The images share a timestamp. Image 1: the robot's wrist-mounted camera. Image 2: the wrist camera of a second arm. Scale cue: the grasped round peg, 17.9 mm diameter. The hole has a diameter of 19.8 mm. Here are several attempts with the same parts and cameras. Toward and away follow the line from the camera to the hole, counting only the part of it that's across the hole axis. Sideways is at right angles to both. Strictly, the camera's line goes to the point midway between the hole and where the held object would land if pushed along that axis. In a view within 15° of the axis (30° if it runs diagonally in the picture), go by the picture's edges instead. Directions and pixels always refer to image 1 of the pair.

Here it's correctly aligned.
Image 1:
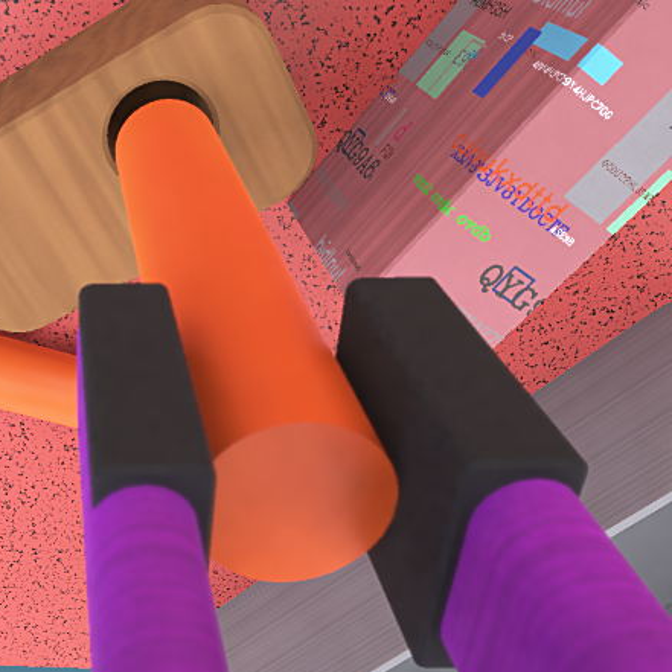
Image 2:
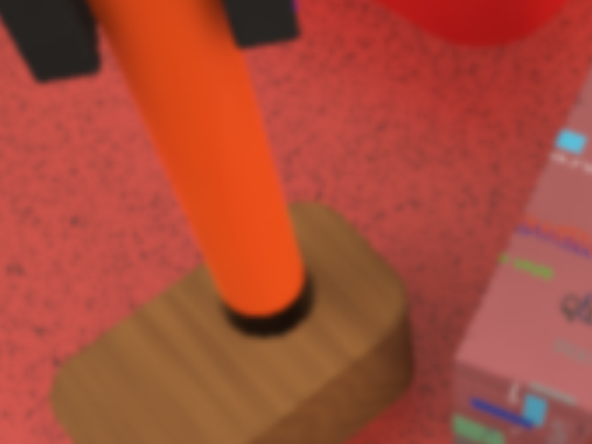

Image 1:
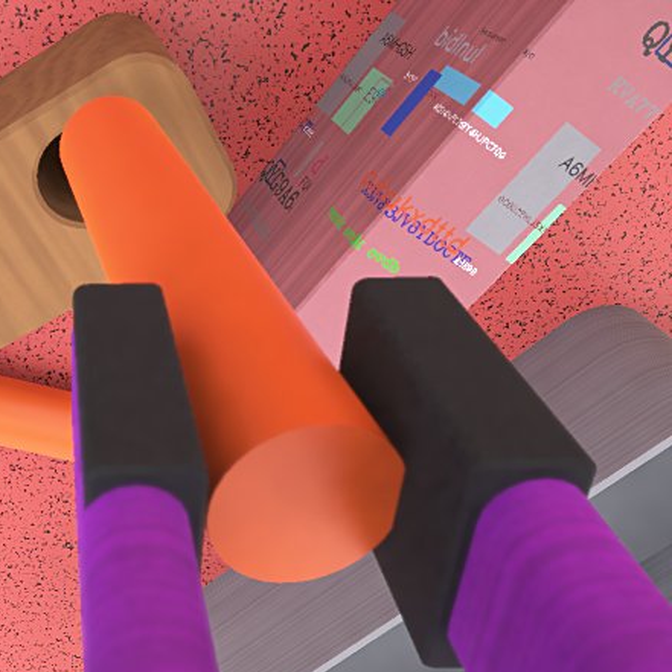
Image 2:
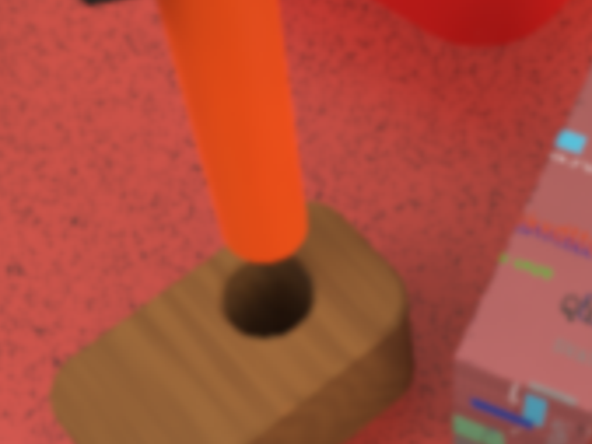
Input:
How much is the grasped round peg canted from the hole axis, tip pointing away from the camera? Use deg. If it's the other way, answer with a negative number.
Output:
-1

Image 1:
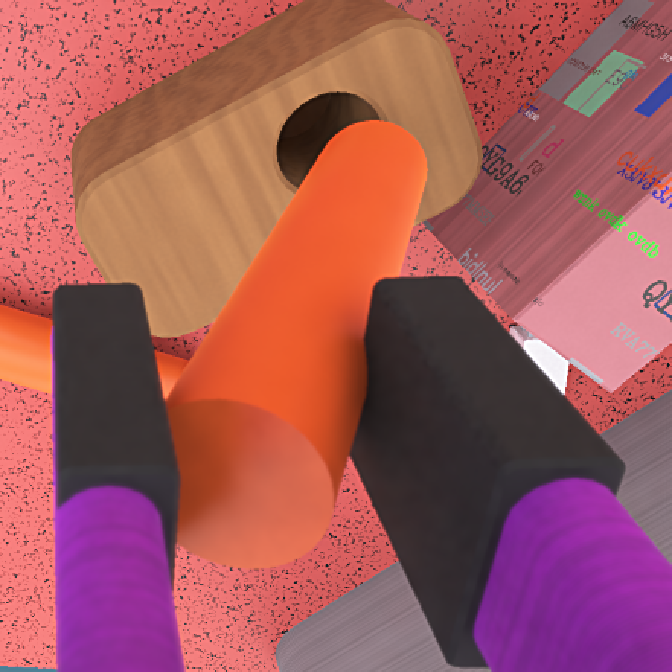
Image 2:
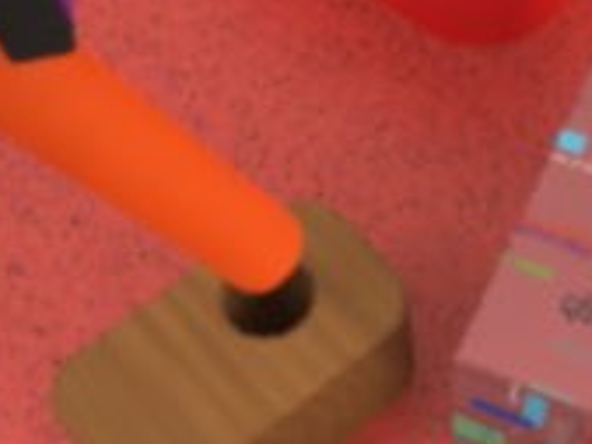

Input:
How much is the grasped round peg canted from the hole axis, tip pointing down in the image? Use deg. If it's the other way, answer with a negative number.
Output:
1

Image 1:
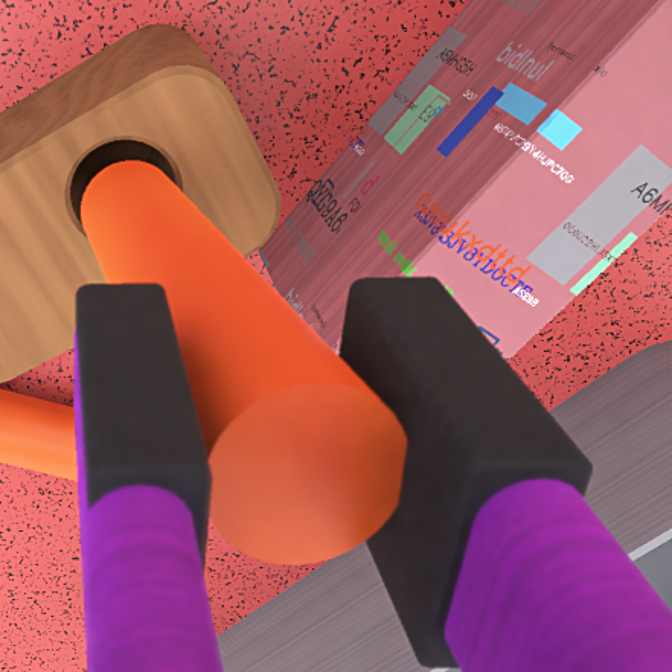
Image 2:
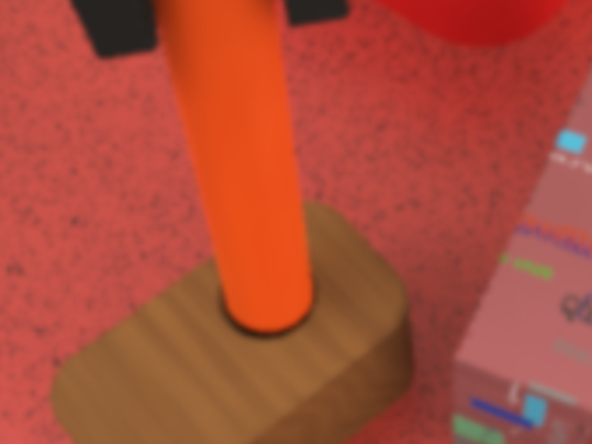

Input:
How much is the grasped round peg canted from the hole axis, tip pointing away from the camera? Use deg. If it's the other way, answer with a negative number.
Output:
6

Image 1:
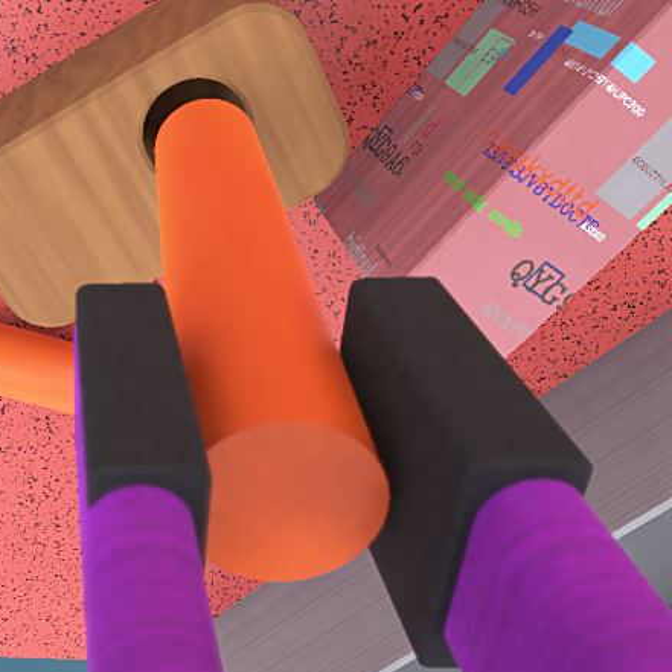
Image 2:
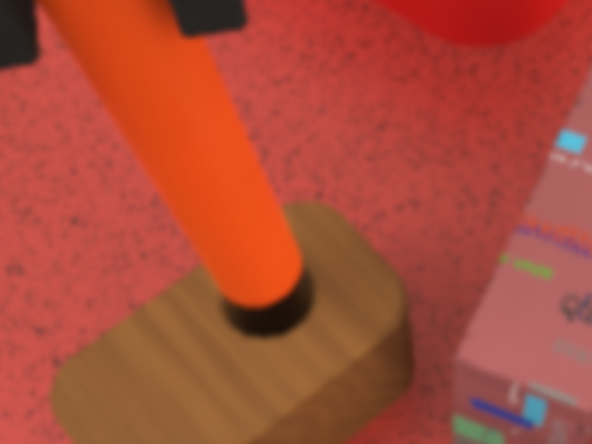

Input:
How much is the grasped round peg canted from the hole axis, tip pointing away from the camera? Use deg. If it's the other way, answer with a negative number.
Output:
2

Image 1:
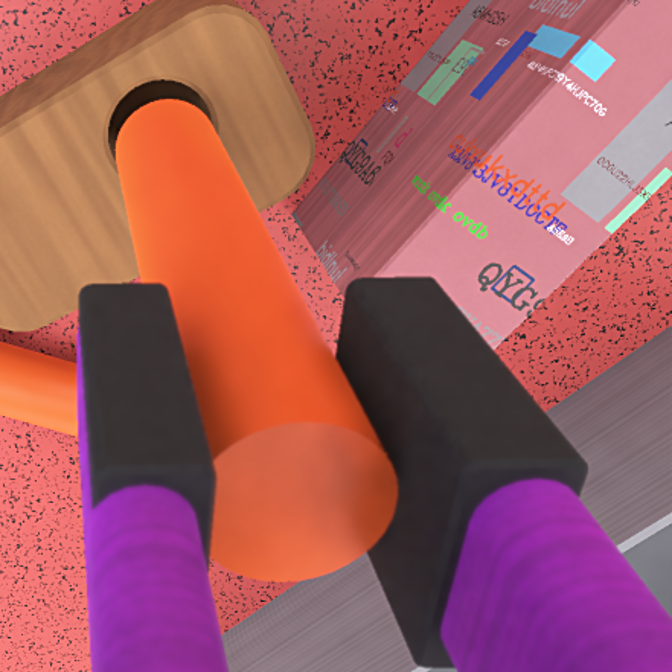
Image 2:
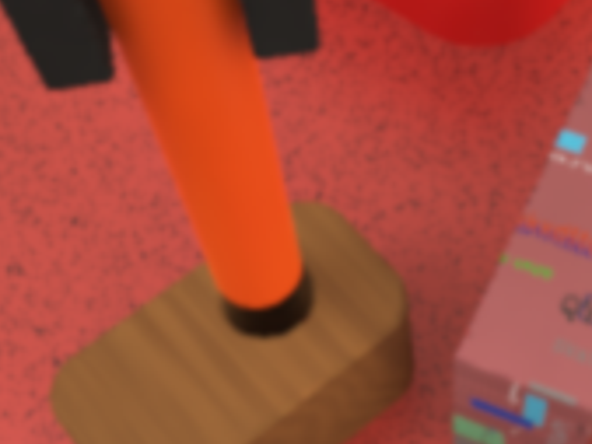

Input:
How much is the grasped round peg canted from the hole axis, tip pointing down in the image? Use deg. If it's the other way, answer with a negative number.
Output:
-3
